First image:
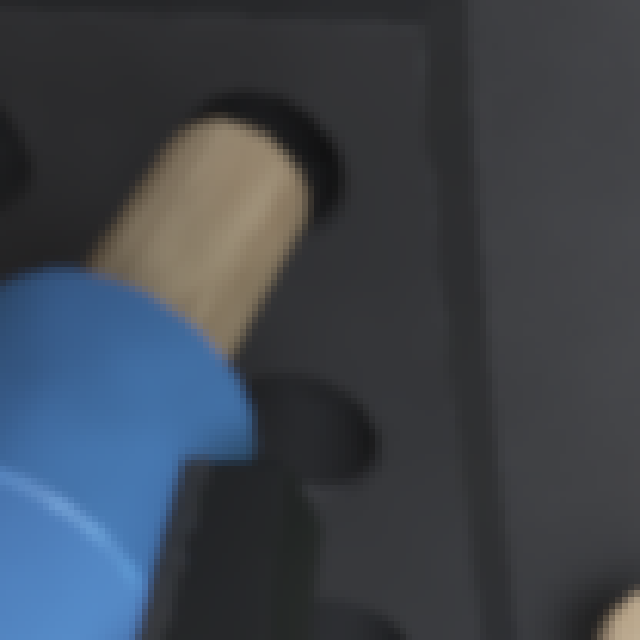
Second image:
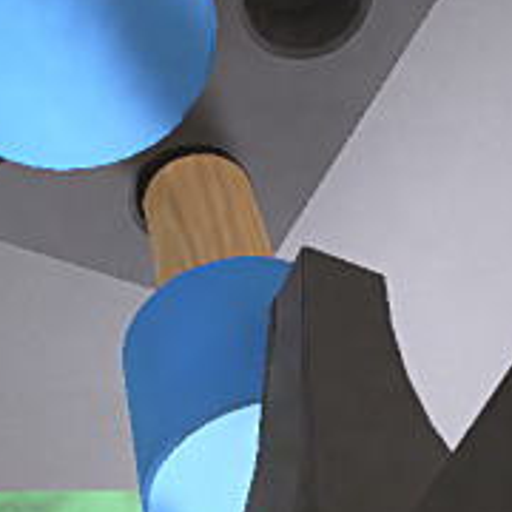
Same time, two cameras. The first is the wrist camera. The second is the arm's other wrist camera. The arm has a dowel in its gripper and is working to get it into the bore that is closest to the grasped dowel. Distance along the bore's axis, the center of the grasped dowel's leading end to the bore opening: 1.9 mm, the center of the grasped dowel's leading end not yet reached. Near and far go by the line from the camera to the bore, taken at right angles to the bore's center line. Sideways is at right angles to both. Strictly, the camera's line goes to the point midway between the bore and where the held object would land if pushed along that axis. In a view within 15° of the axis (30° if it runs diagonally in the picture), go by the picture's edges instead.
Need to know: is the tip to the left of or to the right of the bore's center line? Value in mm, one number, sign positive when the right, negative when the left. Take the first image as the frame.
-1

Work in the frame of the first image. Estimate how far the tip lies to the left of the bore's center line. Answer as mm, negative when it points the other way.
1

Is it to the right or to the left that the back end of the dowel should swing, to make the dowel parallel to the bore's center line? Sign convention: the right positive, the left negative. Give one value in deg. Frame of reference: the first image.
2

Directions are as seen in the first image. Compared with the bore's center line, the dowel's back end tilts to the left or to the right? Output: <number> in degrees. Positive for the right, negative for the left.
-2

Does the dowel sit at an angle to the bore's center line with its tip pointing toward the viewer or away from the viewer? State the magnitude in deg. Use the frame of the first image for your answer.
1 degree away
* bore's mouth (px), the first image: (259, 171)
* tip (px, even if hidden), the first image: (236, 184)
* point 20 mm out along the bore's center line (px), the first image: (181, 320)
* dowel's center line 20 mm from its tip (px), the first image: (147, 330)
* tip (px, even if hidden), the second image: (197, 196)
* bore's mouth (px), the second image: (191, 197)
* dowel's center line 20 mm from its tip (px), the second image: (223, 295)
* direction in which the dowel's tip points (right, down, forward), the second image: [-0.21, -0.59, 0.78]
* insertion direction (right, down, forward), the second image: [-0.18, -0.60, 0.78]
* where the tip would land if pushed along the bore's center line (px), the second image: (195, 187)
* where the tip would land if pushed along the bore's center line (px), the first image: (243, 171)

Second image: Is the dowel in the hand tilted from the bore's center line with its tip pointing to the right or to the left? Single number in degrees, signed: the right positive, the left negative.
-2
